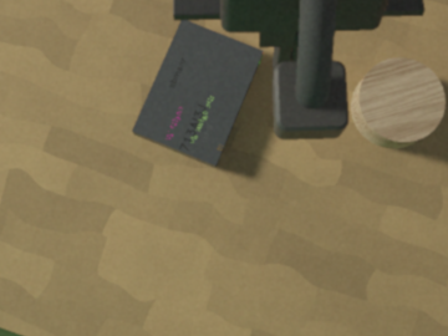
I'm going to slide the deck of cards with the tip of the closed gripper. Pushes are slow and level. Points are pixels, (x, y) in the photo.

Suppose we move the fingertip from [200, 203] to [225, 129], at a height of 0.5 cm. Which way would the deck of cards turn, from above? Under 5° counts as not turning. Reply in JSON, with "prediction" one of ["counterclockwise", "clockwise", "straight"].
{"prediction": "counterclockwise"}
